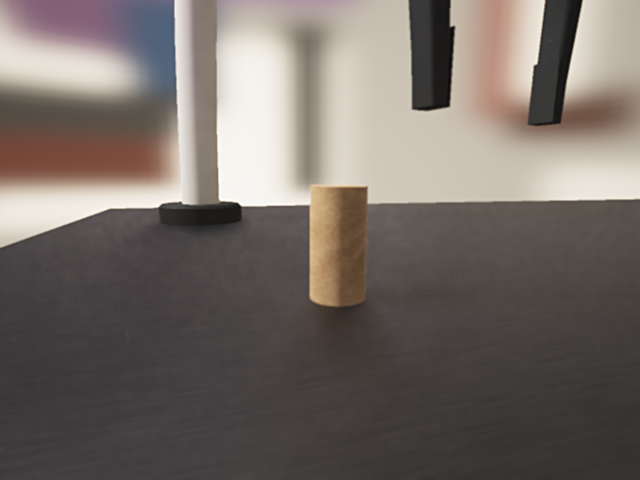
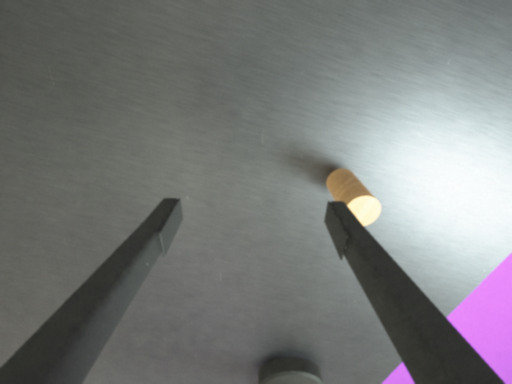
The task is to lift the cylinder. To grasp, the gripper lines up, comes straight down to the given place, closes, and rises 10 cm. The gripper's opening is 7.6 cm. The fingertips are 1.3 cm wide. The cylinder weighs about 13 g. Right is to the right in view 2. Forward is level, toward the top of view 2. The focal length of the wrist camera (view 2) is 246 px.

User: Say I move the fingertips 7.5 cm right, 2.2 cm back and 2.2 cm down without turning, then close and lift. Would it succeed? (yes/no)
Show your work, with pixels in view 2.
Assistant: Open fingertips: (312, 220) and (429, 223)
Their height above the table: 5.8 cm
Way in: clear.
Between the pads: nothing. They close 0.9 cm short of it.
Answer: no
